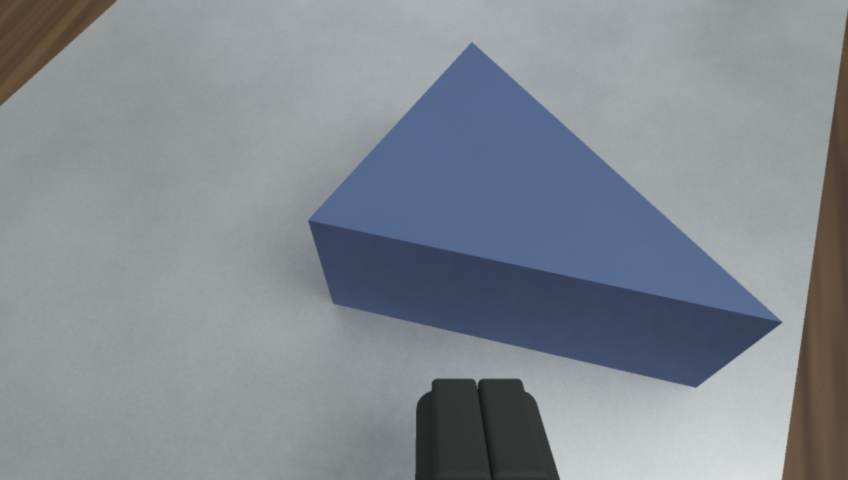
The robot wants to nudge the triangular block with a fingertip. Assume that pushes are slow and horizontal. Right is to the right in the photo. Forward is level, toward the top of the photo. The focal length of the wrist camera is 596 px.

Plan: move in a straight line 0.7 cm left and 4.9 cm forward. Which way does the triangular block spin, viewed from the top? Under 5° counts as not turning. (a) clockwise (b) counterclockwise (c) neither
a

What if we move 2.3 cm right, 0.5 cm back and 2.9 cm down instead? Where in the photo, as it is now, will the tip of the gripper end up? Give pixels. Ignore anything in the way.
(568, 474)

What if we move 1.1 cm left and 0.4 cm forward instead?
(416, 398)

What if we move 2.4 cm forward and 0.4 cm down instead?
(469, 306)

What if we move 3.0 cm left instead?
(313, 419)
